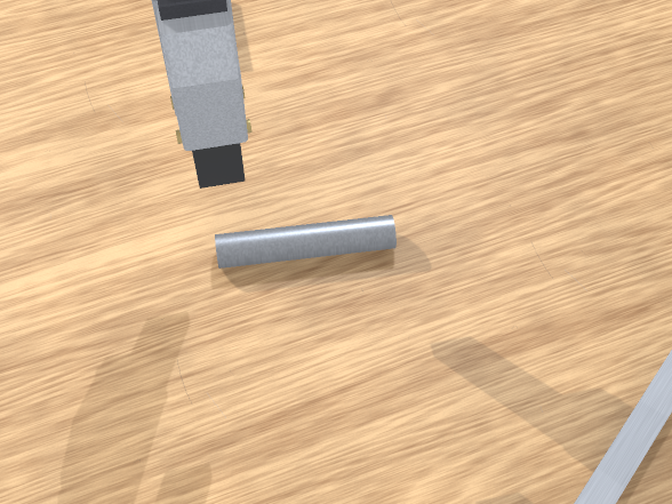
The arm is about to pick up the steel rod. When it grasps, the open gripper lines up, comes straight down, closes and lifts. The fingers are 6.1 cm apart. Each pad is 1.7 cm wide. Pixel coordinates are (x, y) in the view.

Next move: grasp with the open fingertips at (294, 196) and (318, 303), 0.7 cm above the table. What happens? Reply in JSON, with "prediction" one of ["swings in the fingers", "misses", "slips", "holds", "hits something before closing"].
{"prediction": "holds"}
